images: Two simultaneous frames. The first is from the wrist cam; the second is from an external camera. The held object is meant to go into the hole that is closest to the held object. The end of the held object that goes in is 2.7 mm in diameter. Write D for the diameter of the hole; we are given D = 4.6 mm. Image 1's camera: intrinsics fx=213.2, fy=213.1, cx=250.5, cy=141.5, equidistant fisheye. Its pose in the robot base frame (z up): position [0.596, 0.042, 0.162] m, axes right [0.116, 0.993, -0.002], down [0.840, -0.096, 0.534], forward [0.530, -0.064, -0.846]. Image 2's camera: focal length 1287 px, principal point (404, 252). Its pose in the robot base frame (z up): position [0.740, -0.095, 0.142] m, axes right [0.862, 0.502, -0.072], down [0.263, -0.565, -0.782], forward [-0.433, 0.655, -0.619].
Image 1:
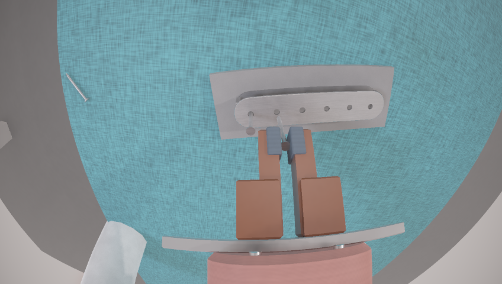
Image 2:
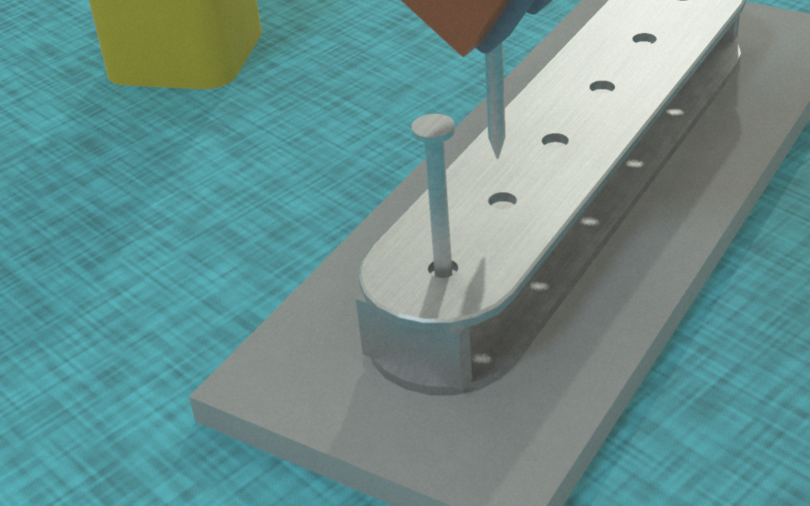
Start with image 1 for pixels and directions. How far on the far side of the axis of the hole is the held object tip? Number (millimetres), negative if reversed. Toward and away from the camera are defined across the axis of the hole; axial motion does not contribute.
-1

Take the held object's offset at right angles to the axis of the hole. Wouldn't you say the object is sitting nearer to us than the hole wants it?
Yes
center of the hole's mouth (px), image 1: (276, 112)
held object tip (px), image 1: (278, 115)
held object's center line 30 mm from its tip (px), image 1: (283, 138)
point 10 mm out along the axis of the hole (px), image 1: (278, 118)
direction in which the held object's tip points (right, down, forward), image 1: [0.01, -0.53, 0.85]
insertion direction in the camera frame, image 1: [0.00, -0.53, 0.85]
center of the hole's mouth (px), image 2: (502, 200)
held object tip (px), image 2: (497, 158)
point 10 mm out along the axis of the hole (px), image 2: (500, 148)
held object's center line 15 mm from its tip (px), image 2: (494, 75)
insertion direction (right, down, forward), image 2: [0.07, 0.78, 0.62]
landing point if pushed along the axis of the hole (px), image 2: (498, 199)
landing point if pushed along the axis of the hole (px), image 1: (276, 111)
